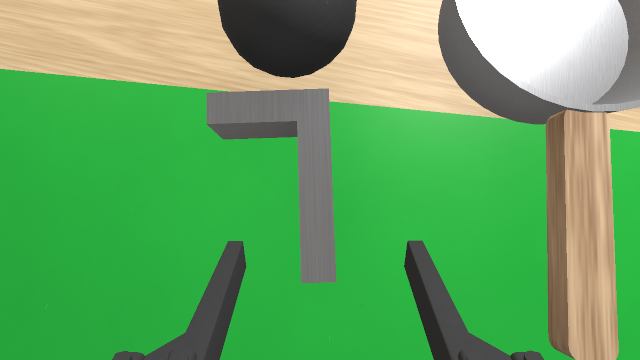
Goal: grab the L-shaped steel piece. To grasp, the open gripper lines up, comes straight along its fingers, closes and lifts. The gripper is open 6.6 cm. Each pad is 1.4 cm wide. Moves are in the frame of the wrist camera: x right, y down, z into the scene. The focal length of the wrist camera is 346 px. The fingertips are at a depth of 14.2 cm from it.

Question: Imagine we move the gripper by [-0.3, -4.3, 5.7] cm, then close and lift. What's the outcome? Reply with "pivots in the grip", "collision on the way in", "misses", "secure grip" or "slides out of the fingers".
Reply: secure grip

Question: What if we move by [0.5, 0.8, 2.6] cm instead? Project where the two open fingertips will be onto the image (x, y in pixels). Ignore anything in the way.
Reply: [266, 259] and [402, 258]

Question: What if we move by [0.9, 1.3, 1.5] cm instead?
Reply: [271, 275] and [417, 275]

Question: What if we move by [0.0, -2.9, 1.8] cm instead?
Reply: [253, 183] and [395, 182]

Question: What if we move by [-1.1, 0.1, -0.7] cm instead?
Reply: [212, 262] and [382, 261]

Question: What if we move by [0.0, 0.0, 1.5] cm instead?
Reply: [252, 247] and [397, 246]

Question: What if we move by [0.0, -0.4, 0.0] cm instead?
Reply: [244, 245] and [405, 244]

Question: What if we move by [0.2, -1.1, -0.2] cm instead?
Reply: [249, 227] and [413, 227]
